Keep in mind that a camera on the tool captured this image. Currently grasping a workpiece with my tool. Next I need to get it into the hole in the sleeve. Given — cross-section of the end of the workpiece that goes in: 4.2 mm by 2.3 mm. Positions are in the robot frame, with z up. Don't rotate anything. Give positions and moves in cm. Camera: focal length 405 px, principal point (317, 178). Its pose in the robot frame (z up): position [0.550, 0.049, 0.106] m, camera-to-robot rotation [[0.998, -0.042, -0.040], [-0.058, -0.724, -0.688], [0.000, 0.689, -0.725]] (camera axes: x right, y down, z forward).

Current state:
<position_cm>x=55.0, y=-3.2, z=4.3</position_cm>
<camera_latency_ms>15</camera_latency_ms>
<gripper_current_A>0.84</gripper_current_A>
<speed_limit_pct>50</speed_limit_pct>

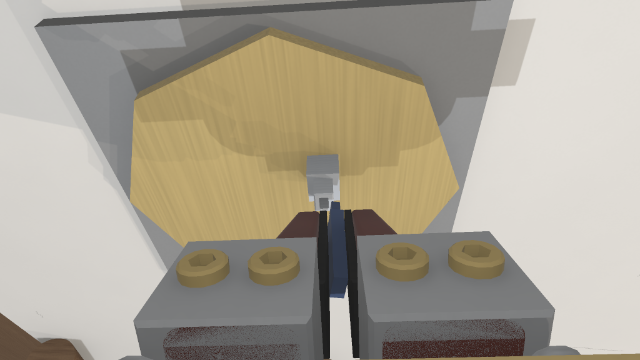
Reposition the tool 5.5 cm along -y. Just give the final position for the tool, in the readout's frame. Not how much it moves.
x=55.0, y=-8.7, z=4.3
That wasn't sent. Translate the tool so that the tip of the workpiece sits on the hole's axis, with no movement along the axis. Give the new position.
x=54.7, y=-3.6, z=4.3
